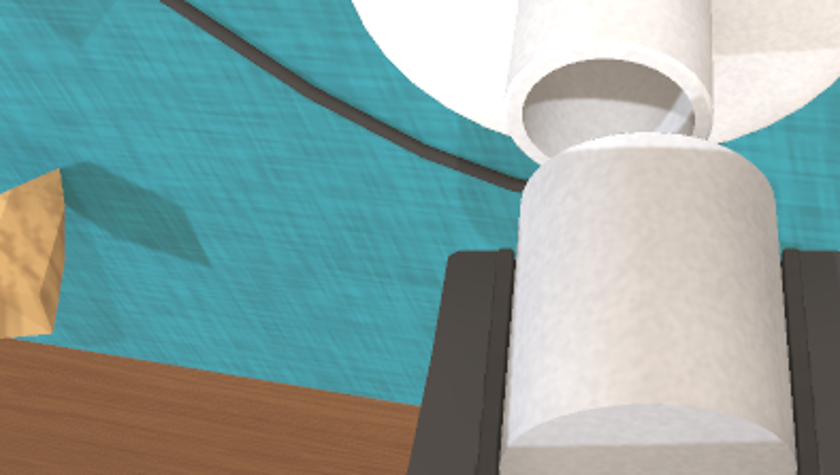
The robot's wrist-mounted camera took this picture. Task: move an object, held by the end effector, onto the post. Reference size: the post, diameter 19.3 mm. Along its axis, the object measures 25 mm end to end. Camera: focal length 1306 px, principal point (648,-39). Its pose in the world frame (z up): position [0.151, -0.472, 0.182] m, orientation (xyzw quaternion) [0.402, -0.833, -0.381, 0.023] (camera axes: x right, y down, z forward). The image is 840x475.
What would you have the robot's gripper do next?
Swing the object's back end 4° to the near side, pivoting on its leading end. Move the object 4.0 mm left and 6.9 mm to the near side. Then slide it straight on.

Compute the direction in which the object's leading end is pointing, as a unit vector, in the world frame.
[0.22, 0.16, -0.96]

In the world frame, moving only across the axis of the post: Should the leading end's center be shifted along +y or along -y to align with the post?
-y

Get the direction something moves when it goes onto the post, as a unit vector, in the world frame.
[0.15, 0.20, -0.97]
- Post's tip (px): (608,119)
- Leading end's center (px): (648,207)
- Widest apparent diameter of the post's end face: 211 px
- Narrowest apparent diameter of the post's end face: 142 px
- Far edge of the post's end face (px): (606,187)
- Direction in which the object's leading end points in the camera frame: [0.00, -0.71, 0.71]
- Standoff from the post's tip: 4.4 mm
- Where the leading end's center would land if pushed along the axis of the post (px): (649,170)
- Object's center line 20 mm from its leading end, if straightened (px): (642,405)
